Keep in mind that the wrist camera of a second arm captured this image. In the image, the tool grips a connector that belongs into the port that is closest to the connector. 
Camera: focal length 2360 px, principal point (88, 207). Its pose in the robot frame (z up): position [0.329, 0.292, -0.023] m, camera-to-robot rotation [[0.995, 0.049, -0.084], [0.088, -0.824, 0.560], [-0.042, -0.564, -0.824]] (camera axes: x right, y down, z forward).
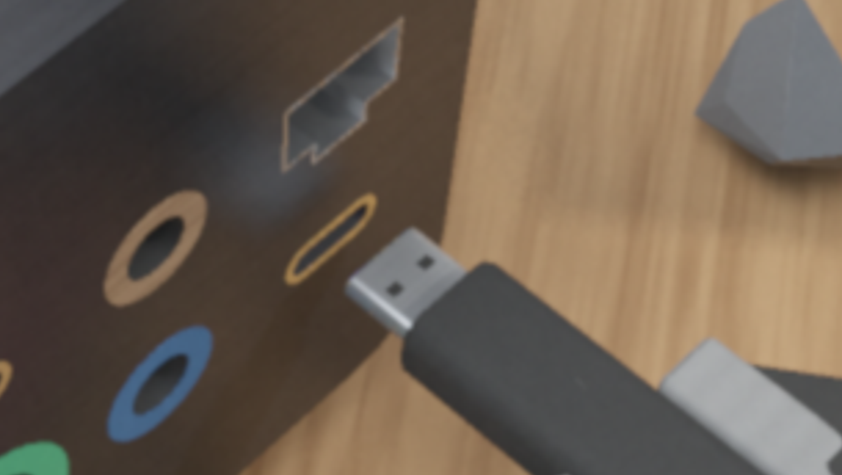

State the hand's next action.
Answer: Move the connector 1.1 mm toward the bottom of the picture. Then slide it straight in.
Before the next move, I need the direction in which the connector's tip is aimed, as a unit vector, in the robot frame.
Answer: [-0.75, 0.67, 0.00]
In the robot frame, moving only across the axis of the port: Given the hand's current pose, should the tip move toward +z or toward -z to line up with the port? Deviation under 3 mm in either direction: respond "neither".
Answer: neither
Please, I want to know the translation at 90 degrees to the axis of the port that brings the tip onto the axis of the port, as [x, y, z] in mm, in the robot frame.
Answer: [-0.8, -0.9, -0.1]
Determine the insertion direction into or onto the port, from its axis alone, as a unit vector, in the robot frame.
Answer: [-0.75, 0.67, 0.00]
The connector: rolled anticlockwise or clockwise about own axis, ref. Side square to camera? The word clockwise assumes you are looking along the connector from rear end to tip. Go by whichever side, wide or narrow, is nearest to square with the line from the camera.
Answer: clockwise
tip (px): (378, 259)
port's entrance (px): (330, 239)
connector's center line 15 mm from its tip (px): (520, 374)
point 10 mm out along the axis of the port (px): (422, 313)
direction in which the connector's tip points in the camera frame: [-0.68, -0.58, 0.44]
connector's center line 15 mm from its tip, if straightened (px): (520, 374)
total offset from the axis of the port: 1.2 mm
